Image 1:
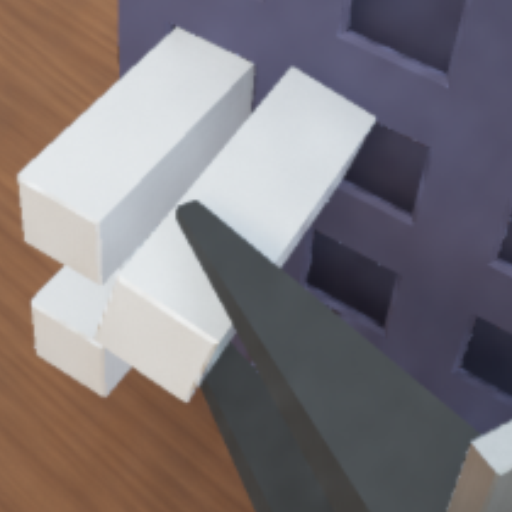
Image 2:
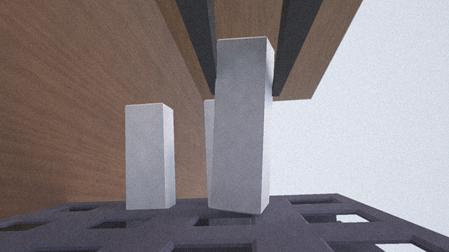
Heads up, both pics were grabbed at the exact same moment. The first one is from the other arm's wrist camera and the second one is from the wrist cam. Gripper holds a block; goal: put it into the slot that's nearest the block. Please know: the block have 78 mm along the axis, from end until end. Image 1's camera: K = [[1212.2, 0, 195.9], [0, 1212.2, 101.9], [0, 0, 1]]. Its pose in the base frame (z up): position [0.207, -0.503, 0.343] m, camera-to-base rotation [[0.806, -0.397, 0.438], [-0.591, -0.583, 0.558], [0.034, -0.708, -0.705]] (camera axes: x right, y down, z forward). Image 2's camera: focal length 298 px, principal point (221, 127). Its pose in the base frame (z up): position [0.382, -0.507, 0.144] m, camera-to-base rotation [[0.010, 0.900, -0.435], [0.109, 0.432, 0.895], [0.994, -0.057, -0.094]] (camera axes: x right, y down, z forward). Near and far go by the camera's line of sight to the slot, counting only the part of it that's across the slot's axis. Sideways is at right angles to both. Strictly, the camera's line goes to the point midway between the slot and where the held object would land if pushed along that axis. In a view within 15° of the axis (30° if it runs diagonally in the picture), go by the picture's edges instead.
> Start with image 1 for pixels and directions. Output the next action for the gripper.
Swing the block's rear end 3 deg left and 7 deg farther from the camera, pivoting on its tip. Turn it 12 deg counterclockwise, as seen from its rear end. Shift the block 15.8 mm right and 2.4 mm farther from the camera. Then guide it straight in.
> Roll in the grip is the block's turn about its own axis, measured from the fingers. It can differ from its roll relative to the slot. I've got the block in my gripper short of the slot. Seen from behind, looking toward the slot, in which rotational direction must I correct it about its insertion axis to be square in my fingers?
Counter-clockwise
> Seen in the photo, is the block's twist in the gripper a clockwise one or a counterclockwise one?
It's a clockwise twist.
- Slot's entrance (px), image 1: (371, 163)
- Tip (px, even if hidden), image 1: (318, 122)
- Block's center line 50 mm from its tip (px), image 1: (219, 253)
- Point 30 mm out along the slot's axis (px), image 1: (307, 244)
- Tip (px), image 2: (241, 206)
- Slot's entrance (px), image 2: (222, 218)
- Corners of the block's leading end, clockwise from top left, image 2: (212, 209), (226, 199), (267, 204), (259, 215)
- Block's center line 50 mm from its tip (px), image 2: (245, 101)
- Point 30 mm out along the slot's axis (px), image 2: (219, 148)
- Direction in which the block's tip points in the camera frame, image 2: [-0.04, 1.00, -0.02]
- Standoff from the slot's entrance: 2.6 mm
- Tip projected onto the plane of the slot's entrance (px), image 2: (241, 212)
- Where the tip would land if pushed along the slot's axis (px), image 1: (324, 116)
